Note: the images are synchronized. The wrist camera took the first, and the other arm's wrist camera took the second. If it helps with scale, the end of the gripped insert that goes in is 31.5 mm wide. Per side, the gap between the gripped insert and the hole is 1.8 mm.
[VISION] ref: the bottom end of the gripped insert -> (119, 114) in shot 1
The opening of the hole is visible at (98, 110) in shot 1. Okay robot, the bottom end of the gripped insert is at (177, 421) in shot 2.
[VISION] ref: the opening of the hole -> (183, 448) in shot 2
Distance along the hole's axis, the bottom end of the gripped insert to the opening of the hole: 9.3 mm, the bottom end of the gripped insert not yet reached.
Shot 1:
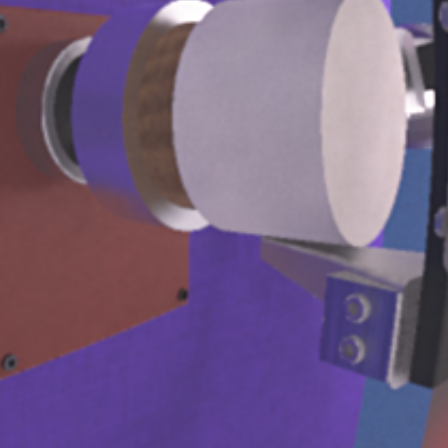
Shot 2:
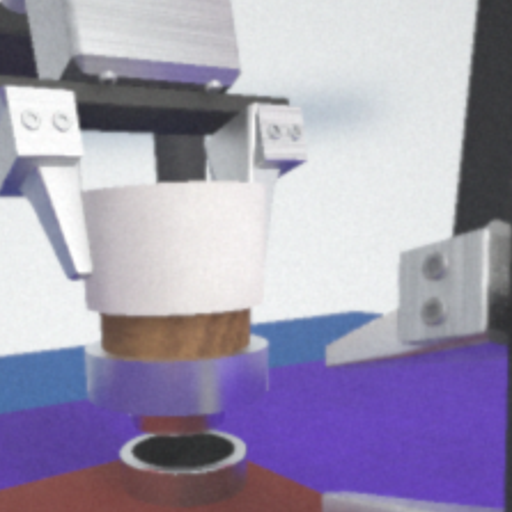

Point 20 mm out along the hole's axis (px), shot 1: (153, 111)
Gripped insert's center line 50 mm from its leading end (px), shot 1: (283, 116)
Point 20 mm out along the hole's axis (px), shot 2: (181, 391)
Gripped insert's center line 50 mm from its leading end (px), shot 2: (173, 266)
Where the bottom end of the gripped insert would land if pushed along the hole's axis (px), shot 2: (179, 447)
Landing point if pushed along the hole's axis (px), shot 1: (95, 113)
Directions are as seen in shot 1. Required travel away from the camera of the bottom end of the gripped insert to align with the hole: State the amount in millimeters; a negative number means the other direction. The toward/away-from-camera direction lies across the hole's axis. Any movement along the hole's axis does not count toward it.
+1.3
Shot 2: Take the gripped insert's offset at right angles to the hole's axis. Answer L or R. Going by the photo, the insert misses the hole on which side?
L
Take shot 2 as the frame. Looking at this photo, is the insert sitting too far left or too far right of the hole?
It's sitting too far left.
